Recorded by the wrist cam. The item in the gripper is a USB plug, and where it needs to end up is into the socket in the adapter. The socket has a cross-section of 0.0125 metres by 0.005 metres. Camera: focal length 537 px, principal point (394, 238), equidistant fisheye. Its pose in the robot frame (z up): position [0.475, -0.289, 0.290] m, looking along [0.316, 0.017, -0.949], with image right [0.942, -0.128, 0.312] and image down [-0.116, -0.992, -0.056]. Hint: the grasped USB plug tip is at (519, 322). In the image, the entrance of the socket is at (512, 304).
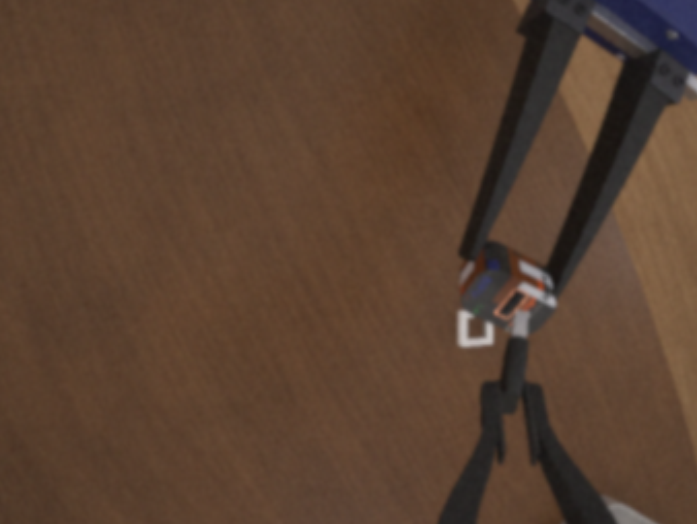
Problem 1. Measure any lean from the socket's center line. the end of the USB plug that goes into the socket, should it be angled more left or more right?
left

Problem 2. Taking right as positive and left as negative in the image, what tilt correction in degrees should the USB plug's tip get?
-11°

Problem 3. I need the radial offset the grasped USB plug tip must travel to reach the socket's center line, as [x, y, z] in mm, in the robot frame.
[-1.1, -1.4, -1.6]

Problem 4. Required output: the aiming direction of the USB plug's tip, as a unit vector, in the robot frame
[0.55, 0.59, -0.59]

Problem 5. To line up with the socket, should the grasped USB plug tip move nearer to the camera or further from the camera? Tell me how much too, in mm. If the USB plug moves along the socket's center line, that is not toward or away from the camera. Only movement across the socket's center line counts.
2 mm further

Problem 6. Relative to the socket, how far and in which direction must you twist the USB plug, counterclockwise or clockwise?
Twist it 27° clockwise.

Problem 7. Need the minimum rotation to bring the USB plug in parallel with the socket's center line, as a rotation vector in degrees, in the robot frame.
[-7, 9, 3]

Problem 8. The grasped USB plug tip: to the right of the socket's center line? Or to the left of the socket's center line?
right

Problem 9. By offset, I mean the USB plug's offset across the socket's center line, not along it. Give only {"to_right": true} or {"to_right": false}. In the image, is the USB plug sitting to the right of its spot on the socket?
{"to_right": true}

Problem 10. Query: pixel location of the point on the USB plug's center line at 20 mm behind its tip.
(513, 369)

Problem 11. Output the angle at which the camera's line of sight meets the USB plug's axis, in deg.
47

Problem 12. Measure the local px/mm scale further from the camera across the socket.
2.1

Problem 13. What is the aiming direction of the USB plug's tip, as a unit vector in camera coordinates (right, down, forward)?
[0.26, -0.62, 0.74]

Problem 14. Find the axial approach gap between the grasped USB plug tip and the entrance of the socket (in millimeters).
12

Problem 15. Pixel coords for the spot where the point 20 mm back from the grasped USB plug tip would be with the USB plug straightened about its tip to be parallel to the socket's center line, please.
(525, 365)

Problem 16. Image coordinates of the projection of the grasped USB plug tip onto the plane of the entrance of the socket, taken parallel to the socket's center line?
(516, 299)
